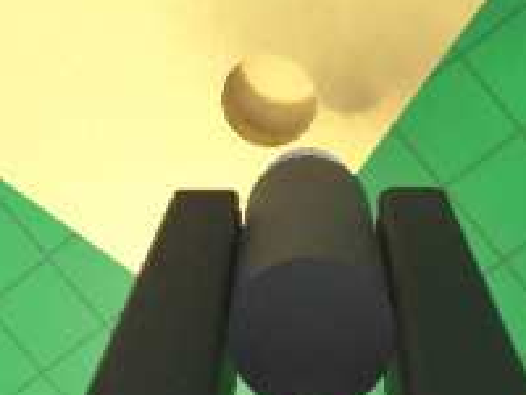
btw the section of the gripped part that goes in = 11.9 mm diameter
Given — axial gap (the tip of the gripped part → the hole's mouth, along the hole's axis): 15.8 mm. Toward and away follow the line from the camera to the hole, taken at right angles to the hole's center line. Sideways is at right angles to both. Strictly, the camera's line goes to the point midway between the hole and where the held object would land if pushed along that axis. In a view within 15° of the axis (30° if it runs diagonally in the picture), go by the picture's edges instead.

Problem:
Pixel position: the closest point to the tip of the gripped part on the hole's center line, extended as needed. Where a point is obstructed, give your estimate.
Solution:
[248, 135]
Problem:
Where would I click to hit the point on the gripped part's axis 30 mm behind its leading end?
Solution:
[310, 319]
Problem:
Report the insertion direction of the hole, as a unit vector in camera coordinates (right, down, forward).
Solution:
[0.13, -0.15, 0.98]
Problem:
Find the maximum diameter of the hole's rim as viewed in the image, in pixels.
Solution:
97 px
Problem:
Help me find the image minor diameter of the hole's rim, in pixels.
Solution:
92 px
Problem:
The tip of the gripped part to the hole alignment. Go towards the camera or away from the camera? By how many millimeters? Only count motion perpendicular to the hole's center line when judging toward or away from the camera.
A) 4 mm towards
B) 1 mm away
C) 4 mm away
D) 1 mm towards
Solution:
A
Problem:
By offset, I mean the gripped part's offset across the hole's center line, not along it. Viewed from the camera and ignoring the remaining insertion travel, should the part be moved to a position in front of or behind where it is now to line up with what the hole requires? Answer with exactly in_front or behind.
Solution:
in_front
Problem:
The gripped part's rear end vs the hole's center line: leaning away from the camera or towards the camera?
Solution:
towards
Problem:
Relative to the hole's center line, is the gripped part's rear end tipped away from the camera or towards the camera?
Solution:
towards
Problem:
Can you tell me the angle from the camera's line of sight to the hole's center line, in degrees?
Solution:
18°
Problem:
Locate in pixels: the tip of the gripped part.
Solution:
[307, 192]
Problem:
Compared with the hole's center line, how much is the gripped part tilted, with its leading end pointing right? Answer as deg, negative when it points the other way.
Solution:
-7
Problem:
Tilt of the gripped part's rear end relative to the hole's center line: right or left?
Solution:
right
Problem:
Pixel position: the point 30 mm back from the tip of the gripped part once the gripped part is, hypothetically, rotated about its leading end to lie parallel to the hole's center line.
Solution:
[268, 318]
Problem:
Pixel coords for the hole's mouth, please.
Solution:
[268, 101]
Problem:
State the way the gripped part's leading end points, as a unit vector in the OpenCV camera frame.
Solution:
[0.00, -0.15, 0.99]
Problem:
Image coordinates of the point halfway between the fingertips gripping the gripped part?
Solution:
[309, 225]
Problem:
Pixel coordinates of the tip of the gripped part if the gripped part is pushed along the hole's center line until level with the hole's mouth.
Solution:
[319, 150]
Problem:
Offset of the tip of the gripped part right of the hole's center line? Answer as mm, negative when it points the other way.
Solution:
9
